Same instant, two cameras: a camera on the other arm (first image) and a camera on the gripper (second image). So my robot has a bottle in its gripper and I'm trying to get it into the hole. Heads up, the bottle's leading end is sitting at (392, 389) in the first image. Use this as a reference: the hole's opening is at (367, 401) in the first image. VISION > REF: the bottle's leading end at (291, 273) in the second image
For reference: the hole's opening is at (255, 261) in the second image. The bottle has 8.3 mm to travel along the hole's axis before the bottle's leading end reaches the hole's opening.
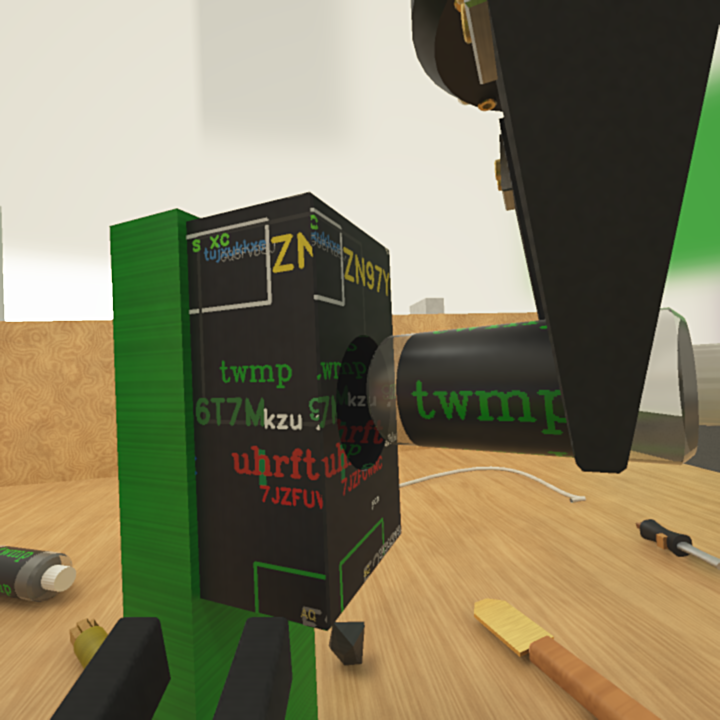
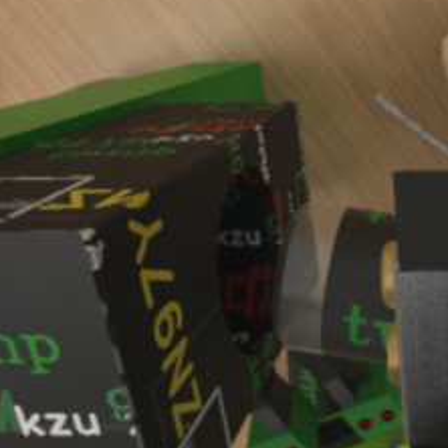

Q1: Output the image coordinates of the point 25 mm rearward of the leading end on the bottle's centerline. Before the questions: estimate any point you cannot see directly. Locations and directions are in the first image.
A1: (480, 388)
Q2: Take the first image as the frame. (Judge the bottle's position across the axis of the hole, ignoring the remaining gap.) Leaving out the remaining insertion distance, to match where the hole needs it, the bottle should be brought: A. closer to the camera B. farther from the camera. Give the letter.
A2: B
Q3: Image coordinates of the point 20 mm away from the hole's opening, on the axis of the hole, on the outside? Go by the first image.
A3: (434, 401)
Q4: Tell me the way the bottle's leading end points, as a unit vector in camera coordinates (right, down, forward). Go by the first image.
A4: [-0.84, 0.06, 0.54]
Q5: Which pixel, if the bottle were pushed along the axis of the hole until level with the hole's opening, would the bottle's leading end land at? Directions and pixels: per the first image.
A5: (365, 389)
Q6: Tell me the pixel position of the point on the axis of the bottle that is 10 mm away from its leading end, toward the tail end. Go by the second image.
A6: (340, 280)
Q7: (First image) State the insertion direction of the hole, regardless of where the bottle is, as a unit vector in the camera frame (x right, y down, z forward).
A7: [-0.92, 0.04, 0.39]
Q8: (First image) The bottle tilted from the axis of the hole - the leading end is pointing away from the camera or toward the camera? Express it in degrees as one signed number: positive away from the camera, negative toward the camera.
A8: 10
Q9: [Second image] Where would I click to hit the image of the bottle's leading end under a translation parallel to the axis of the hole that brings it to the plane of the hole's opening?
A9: (250, 273)
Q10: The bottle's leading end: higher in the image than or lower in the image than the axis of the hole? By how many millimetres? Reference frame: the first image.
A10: higher, 3.4 mm
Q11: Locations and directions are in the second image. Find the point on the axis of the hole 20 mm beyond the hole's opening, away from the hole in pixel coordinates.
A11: (350, 259)
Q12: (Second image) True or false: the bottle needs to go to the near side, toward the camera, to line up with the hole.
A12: False
